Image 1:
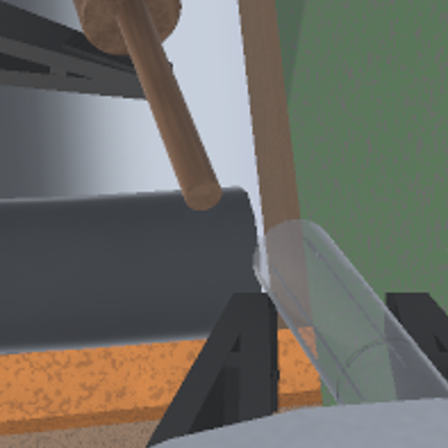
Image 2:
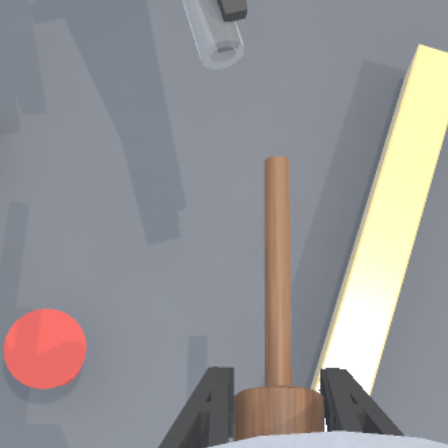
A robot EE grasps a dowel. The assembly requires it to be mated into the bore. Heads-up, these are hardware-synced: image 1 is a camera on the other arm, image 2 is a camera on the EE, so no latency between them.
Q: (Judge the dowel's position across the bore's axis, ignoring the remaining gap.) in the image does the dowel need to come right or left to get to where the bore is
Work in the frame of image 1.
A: right

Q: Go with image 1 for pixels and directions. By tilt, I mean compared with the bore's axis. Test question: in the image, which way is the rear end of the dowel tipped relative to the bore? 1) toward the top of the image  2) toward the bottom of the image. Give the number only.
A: 1

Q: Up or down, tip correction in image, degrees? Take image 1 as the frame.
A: Up 16°

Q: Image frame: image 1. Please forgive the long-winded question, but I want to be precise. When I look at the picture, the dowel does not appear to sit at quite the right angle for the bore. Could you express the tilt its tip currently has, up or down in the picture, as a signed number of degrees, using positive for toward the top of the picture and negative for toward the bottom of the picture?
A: -16°

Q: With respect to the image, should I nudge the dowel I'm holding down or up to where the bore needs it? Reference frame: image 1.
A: up

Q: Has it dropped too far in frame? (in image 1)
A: Yes

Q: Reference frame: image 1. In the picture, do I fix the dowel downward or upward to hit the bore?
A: Fix it upward in the picture.
